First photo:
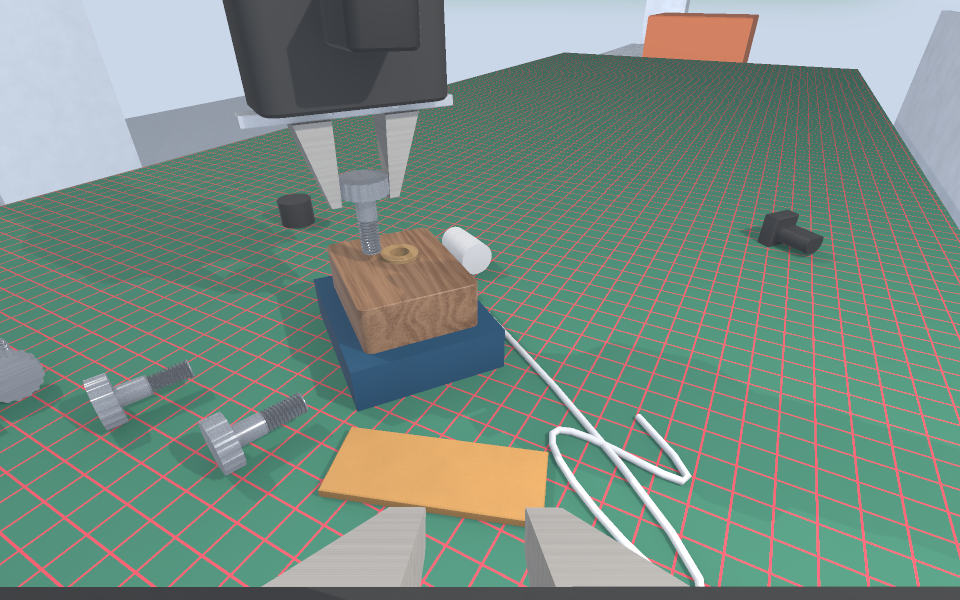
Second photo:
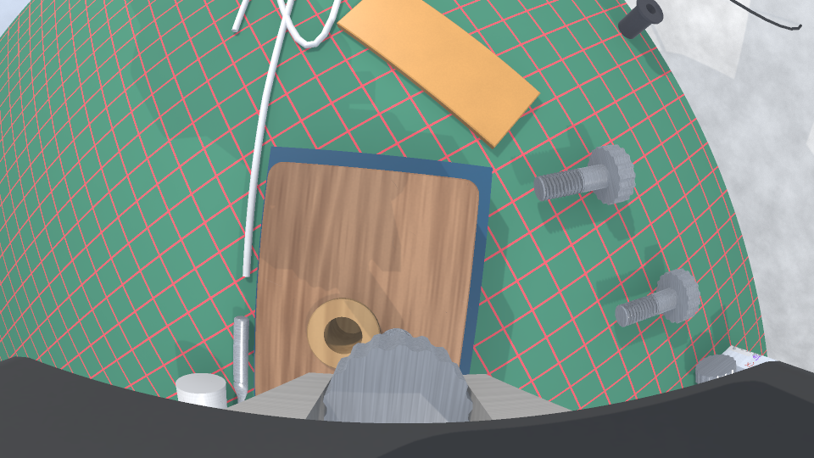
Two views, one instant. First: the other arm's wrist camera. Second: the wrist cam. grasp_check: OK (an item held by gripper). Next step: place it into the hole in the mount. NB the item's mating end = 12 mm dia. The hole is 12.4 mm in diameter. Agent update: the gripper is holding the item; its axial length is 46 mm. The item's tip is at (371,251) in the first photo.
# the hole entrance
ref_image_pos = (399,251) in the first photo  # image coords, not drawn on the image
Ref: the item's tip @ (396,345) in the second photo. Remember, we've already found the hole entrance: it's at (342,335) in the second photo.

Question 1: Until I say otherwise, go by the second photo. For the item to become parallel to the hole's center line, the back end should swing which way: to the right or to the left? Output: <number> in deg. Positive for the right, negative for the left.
0
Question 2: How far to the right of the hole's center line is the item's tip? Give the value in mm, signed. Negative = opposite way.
16.9
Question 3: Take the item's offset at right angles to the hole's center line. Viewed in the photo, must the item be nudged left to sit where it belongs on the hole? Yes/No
Yes
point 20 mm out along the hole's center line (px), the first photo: (396,222)
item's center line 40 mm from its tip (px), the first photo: (363,187)
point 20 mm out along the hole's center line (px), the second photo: (333,355)
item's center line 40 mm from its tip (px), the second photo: (397,402)
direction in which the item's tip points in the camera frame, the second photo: [-0.02, 0.00, 1.00]
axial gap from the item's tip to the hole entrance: 4.0 mm
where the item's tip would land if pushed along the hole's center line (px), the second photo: (396,342)
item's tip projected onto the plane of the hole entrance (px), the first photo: (372,257)
